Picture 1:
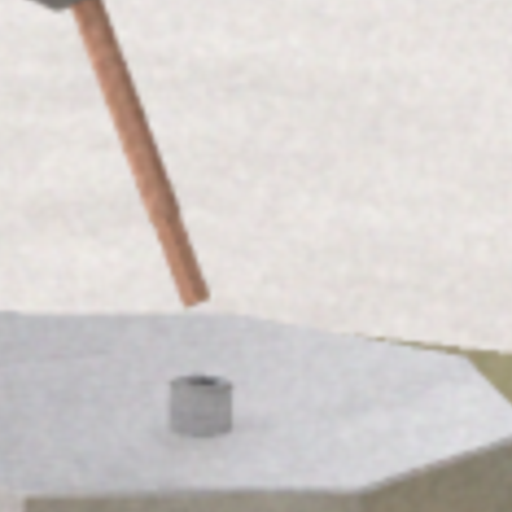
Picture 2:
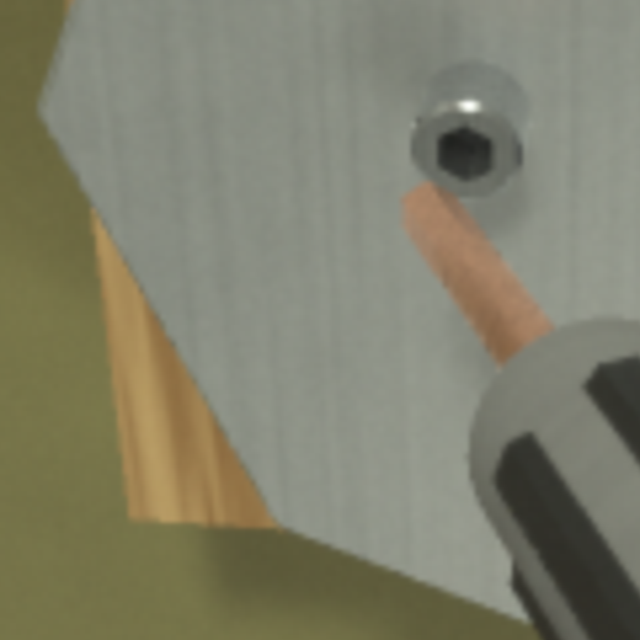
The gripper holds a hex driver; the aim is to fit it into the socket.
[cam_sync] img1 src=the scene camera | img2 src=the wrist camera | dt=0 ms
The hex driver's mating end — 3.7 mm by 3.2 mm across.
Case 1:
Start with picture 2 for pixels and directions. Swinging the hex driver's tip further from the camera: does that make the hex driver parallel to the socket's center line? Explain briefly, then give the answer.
Tip at (427, 208)
30 mm back along its center line: (555, 386)
If it were straight, that would be at (348, 513)
The difference has a component of 143.0 px nearer to the camera
At about 15.59 px/mm, that's 143.0 / 15.59 = 9.2 mm
Its rear end leans asin(9.2 / 30) = 18° that way, so its tip points further from the camera
Answer: No
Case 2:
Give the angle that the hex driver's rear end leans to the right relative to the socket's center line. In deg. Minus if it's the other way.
17
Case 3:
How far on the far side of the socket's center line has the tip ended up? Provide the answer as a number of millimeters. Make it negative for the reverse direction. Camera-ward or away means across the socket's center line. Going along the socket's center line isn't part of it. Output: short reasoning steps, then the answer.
Picture 2: tip at (427, 208), socket at (465, 154)
Picture 1: tip at (198, 303), socket at (201, 381)
Let g be the gap along the axis, d the offset away from picture 2's camera, and s the offset to the right in picture 2
s ≈ -1.5 mm
In picture 2 it looks 3.7 mm out along the axis: 0.52 g + 0.85 d + 0.01 s = 3.7
In picture 1 it looks 8.4 mm out along the axis: 0.97 g + 0.07 d + 0.22 s = 8.4
Solving: g = 9.1 mm, d = -1.2 mm
Answer: -1.2
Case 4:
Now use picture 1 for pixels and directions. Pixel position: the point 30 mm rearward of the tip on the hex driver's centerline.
(101, 43)
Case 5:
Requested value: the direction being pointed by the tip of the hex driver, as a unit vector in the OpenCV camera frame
[0.35, 0.93, 0.11]
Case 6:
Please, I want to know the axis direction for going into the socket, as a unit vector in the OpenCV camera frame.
[-0.04, 0.96, 0.29]
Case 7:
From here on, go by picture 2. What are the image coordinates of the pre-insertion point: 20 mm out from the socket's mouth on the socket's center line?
(421, 333)
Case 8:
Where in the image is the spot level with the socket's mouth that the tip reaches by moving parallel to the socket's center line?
(447, 132)
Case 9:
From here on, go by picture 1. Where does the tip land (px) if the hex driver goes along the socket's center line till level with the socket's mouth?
(195, 385)
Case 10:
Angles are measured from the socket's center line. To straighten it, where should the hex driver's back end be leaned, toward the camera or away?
It should be leaned toward the camera.
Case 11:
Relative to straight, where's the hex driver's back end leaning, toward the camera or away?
It's leaning away from the camera.
